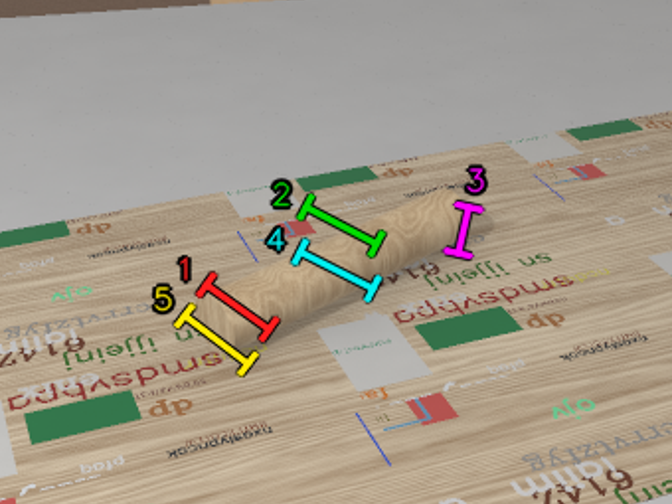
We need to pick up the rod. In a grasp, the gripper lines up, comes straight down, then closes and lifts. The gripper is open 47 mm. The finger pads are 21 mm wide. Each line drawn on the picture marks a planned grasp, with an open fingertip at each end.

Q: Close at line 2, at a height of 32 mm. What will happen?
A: The fingers miss it, and close on air.
